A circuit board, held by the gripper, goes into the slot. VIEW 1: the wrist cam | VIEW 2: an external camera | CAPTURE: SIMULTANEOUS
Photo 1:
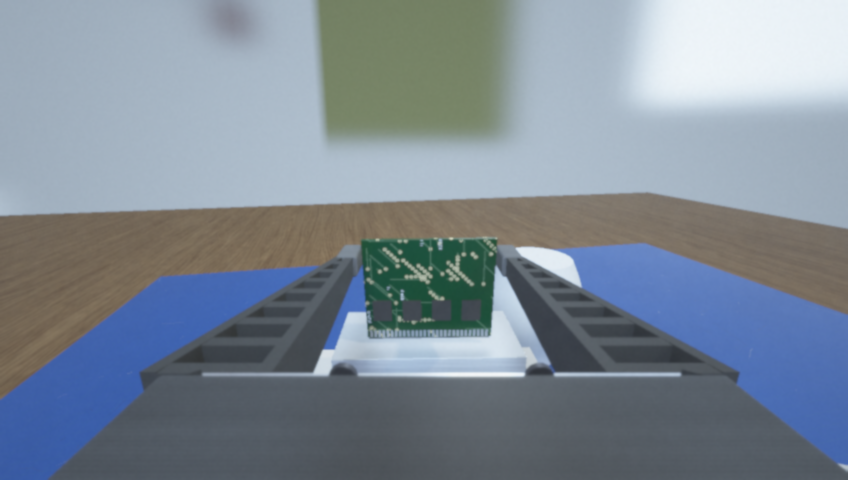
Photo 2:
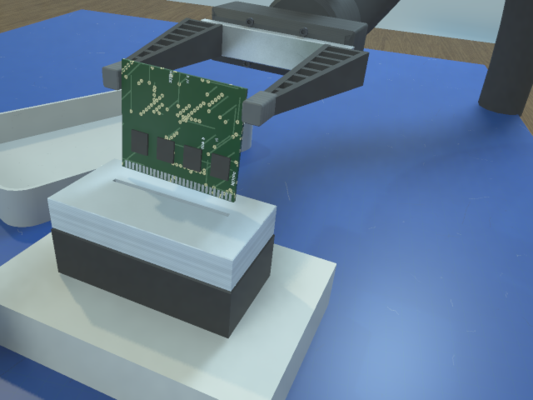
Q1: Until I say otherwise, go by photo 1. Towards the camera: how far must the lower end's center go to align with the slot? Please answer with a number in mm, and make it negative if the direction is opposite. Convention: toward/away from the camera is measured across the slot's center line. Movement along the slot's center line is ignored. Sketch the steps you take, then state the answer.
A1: Photo 1: lower end at [429, 336], slot at [429, 336]
Photo 2: lower end at [176, 183], slot at [169, 196]
Let g be the gap along the axis, d the offset away from photo 1's camera, and s the offset to the right in photo 1
s ≈ 0.1 mm
In photo 1 it looks 0.4 mm out along the axis: 0.86 g + 0.52 d = 0.4
In photo 2 it looks 6.1 mm out along the axis: 0.86 g - 0.42 d + 0.3 s = 6.1
Solving: g = 4.1 mm, d = -6.0 mm
Final answer: -6.0

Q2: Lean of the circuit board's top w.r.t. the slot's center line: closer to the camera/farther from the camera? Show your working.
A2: Lower end at [429, 336]
50 mm back along its center line: [429, 241]
If it were straight, that would be at [430, 238]
The difference has a component of 2.4 px closer to the camera
At about 0.62 px/mm, that's 2.4 / 0.62 = 3.9 mm
Its top leans asin(3.9 / 50) = 4° that way, so its lower end points farther from the camera
Final answer: Closer
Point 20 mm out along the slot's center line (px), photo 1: [429, 301]
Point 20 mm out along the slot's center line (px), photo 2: [168, 157]
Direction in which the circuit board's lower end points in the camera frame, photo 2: [-0.13, 0.88, 0.45]
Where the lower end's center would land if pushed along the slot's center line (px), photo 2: [176, 191]
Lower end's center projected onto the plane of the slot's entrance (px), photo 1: [429, 343]

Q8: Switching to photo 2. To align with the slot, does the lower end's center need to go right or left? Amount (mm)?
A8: Left, 3.5 mm
